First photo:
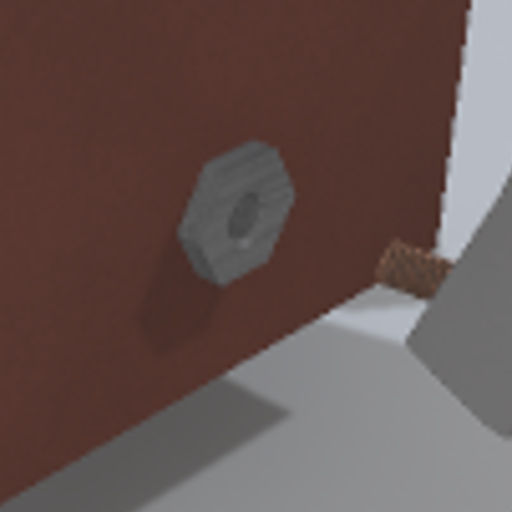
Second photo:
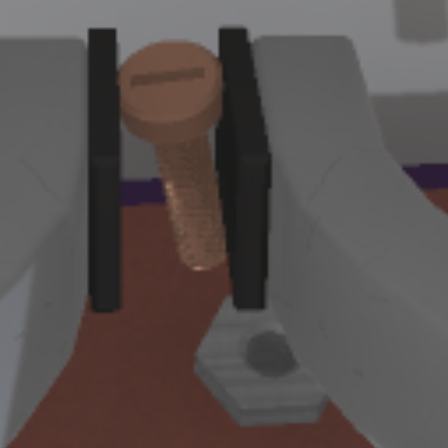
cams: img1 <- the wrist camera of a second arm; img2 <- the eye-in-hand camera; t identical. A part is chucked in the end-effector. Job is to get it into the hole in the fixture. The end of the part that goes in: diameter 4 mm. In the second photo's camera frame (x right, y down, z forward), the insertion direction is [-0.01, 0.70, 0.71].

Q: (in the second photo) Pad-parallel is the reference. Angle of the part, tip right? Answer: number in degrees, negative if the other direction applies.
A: 10

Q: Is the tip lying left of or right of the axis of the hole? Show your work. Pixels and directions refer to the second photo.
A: Tip at x=203, y=250, hole at x=272, y=349
Gap along the axis ≈ 10.3 mm
Pushed straight in, it lands at x=198, y=331
Its miss has a component of 74.7 px left
Scale that way ≈ 12.68 px/mm
Offset = 74.7 / 12.68 = 5.9 mm
So: Left

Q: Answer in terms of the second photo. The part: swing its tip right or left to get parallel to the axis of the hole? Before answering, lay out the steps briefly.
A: Tip at x=203, y=250
10 mm back along its center line: x=185, y=164
If it were straight, that would be at x=209, y=163
The difference has a component of 23.3 px left
At about 13.9 px/mm, that's 23.3 / 13.9 = 1.7 mm
Its rear end leans asin(1.7 / 10) = 10° that way, so its tip points right
So: Left

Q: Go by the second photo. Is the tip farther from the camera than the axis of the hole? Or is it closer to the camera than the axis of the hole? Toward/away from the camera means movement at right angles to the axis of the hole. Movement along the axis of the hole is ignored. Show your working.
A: The second photo: tip at x=203, y=250, hole at x=272, y=349
The first photo: tip at x=387, y=262, hole at x=248, y=219
Let g be the gap along the axis, d the offset away from the second photo's camera, and s the offset to the right in the second photo
s ≈ -5.9 mm
In the second photo it looks 6.6 mm out along the axis: 0.58 g + 0.81 d + 0.03 s = 6.6
In the first photo it looks 11.8 mm out along the axis: 0.84 g + 0.23 d - 0.49 s = 11.8
Solving: g = 10.3 mm, d = 1.0 mm
So: Farther

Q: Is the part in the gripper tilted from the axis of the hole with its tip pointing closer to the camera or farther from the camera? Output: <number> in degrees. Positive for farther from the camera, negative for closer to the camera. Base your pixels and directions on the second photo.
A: 1
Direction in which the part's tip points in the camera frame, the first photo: [-0.82, -0.36, 0.45]
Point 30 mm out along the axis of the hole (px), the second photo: x=300, y=89
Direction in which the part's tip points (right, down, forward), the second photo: [0.16, 0.69, 0.70]
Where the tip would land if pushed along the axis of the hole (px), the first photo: x=290, y=218
